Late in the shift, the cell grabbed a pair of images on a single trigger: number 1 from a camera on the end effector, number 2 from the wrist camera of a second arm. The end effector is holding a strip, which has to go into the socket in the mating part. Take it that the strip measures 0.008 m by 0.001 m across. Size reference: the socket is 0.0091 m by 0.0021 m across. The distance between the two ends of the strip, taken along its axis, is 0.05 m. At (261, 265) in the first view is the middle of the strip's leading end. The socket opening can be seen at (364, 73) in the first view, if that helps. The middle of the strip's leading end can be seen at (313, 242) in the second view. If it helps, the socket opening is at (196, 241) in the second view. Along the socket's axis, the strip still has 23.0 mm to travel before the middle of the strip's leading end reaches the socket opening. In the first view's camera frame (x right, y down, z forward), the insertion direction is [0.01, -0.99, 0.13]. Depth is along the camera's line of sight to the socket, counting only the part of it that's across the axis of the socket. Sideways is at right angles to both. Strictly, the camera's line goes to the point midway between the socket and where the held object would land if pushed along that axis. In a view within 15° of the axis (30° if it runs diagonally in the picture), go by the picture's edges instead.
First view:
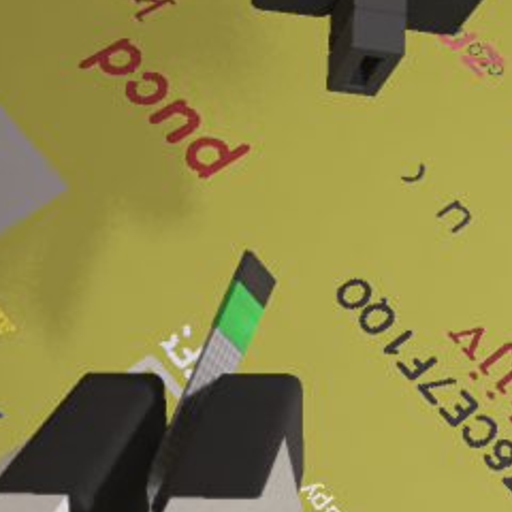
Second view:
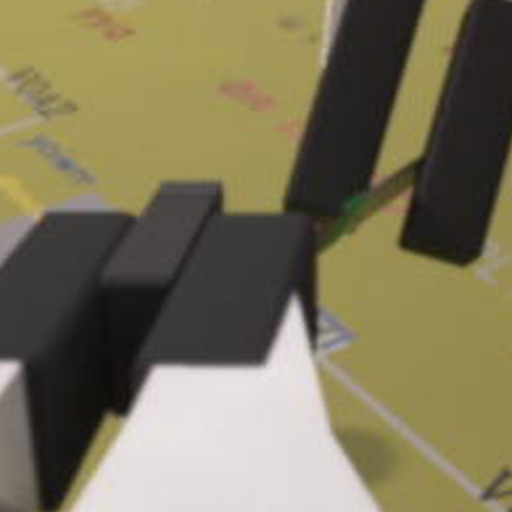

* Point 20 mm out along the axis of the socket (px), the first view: (358, 230)
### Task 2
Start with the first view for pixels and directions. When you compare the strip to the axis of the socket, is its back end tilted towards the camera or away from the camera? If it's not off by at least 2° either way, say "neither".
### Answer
Towards
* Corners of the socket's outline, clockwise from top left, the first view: (365, 56), (382, 59), (362, 88), (346, 86)
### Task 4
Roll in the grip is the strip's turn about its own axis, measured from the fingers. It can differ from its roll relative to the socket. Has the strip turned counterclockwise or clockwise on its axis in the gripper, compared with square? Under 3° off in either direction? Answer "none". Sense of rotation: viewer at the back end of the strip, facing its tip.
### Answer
Counterclockwise
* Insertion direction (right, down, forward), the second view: [0.02, 0.33, -0.94]
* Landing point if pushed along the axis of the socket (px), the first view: (271, 88)
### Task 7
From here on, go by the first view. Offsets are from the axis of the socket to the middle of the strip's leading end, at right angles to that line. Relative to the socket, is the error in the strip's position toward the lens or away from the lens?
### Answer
Away from the lens
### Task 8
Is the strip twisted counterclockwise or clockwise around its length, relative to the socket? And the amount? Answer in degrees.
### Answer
Counterclockwise, 34°
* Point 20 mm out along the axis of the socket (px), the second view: (225, 185)
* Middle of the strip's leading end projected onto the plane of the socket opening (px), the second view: (292, 314)
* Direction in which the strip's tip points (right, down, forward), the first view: [0.35, -0.91, 0.24]
